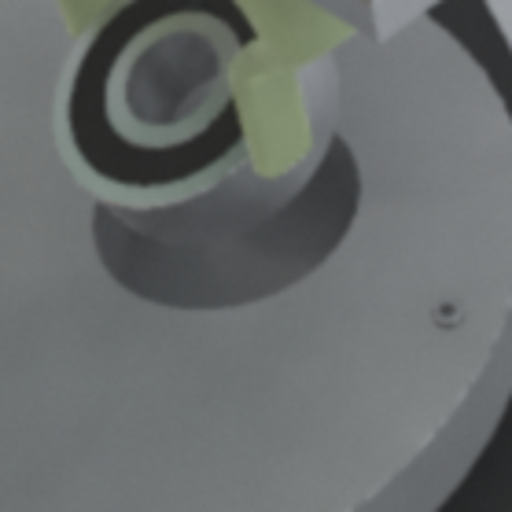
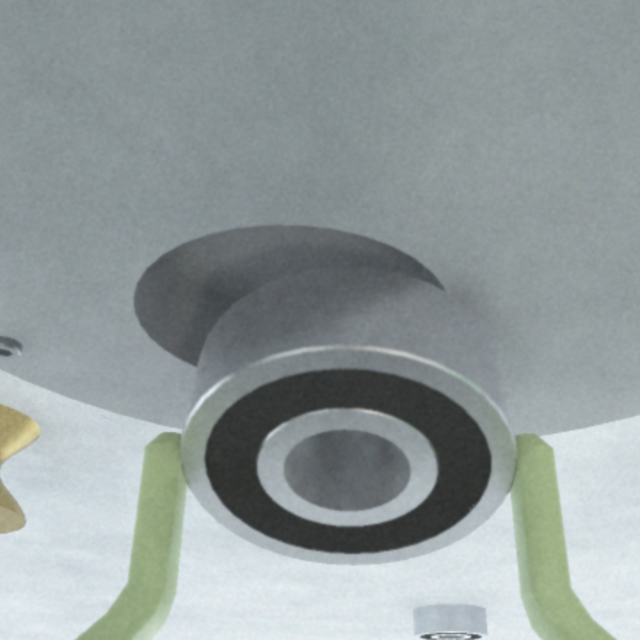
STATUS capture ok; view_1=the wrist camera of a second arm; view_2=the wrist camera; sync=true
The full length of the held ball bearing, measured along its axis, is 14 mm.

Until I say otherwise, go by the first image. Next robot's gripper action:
Swing the held ball bearing's back end 17.6 deg to the right and 10.6 deg away from the viewer, pivoting on its leading end. Move the held ball bearing 2.1 mm to the left and 9.4 mm toward the viewer. Then slide it straight in.
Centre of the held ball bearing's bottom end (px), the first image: [215, 121]
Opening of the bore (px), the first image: [224, 201]
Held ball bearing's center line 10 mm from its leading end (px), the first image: [184, 91]
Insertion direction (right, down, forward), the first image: [0.08, 0.57, 0.82]
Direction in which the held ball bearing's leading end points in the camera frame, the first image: [0.30, 0.31, 0.90]
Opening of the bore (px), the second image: [292, 320]
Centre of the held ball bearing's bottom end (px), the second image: [348, 390]
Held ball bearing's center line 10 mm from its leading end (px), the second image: [347, 446]
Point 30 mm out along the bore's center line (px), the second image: [283, 550]
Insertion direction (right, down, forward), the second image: [0.02, -0.89, 0.46]
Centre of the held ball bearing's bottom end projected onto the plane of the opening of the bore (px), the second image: [348, 342]
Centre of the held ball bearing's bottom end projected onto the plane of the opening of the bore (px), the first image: [225, 154]
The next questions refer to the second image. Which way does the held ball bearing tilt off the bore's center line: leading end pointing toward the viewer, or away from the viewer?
Away
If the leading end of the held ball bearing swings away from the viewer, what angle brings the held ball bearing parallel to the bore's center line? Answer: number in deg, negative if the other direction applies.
-20.4
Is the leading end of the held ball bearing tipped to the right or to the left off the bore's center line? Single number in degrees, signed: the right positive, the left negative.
1.8
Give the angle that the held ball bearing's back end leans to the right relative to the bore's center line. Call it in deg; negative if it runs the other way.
-1.8
